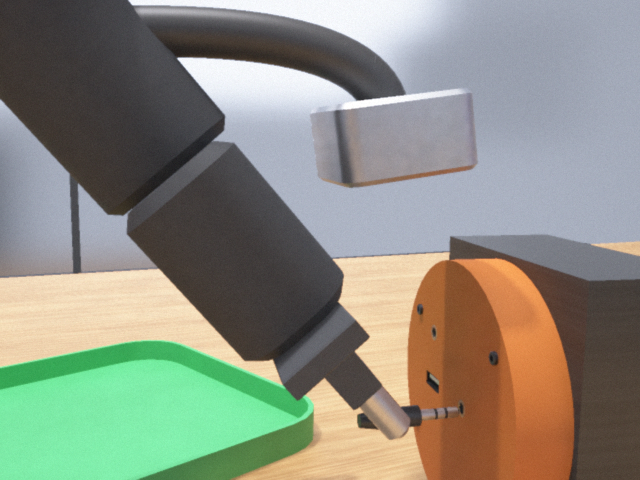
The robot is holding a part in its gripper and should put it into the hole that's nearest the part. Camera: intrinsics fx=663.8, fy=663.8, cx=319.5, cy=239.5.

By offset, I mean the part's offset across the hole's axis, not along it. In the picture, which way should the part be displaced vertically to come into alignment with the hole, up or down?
Up

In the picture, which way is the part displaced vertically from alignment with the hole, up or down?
Down

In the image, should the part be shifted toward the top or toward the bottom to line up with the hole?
Toward the top
